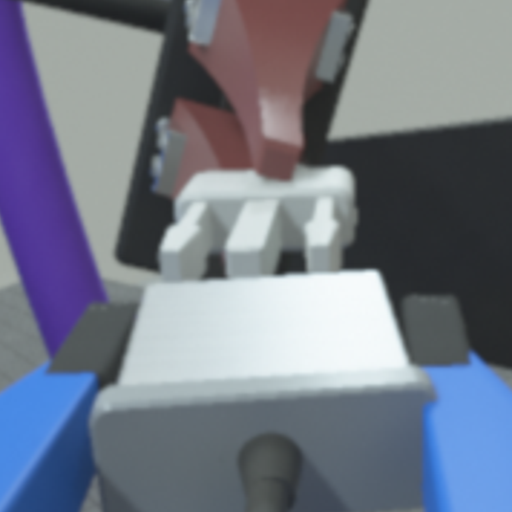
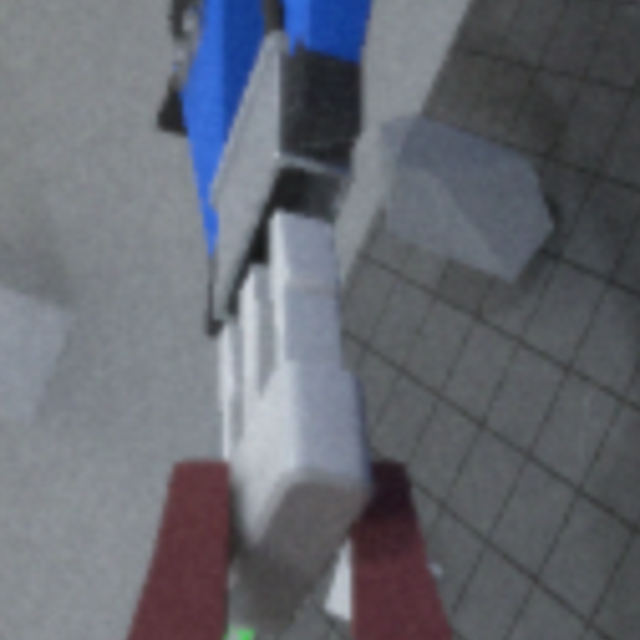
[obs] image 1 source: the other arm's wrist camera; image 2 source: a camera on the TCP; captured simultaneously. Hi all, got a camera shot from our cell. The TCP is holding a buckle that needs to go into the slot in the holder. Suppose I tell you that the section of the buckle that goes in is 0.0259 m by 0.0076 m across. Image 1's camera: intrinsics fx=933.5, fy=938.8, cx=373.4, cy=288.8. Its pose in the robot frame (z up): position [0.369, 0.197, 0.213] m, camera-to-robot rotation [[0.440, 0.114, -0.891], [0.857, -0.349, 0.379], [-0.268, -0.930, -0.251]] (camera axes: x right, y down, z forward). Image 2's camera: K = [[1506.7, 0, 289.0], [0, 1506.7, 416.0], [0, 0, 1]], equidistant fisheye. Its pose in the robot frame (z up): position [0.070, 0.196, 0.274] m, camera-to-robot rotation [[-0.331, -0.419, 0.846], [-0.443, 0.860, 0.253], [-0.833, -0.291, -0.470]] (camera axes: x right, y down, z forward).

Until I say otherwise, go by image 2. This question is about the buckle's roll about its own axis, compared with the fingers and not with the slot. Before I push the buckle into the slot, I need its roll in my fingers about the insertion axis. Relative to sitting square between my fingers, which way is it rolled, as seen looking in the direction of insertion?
Clockwise
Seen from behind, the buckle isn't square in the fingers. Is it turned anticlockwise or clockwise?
clockwise
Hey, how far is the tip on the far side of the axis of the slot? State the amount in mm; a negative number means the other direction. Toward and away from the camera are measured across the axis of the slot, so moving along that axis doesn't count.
-3.1
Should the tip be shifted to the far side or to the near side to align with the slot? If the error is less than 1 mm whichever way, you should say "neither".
Far side
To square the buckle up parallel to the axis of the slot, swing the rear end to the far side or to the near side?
Near side
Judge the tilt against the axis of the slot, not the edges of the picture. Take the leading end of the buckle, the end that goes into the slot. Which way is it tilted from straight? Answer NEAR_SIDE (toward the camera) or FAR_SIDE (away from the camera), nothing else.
NEAR_SIDE
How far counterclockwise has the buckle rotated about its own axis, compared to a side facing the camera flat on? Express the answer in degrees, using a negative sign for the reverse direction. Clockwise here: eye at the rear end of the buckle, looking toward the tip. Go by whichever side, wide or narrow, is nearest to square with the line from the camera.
-21
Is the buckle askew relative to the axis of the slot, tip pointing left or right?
Left
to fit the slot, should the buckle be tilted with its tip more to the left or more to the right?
right
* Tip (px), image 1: (245, 274)
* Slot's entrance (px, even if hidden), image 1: (266, 318)
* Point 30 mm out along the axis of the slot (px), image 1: (264, 241)
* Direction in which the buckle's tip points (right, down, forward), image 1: [0.02, 0.32, -0.95]
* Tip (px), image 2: (275, 281)
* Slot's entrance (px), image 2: (281, 249)
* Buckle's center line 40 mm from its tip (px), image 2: (285, 521)
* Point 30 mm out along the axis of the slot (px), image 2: (282, 389)
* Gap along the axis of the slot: 11.7 mm
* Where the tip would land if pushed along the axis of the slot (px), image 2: (275, 231)
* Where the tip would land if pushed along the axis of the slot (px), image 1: (245, 307)
